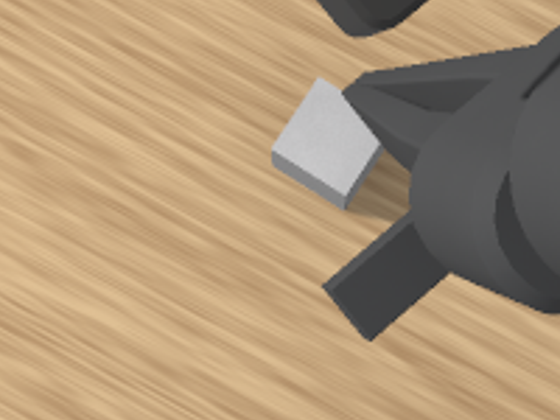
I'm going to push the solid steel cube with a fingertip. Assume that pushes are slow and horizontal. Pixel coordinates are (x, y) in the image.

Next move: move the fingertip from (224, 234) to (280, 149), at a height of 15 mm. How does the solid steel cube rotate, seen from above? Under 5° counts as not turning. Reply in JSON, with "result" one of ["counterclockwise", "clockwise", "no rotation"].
{"result": "clockwise"}
